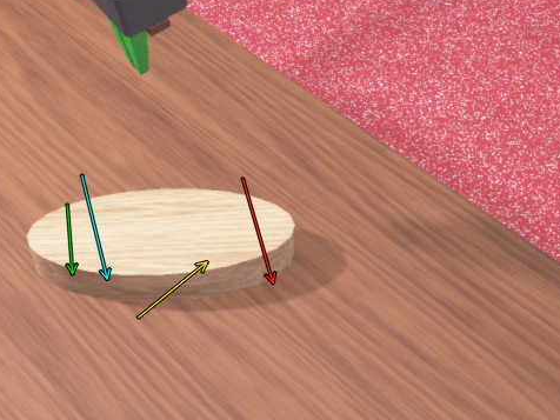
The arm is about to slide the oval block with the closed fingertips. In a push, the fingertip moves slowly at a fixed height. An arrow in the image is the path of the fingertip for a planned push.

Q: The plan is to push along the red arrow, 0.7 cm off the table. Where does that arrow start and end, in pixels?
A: From [242, 178] to [272, 282]

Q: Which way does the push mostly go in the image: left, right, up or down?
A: down

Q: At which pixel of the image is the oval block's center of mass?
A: [161, 244]

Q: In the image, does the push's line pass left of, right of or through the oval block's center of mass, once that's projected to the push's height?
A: Right of it

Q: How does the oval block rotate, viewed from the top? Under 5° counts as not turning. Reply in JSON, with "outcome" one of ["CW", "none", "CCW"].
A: {"outcome": "CW"}
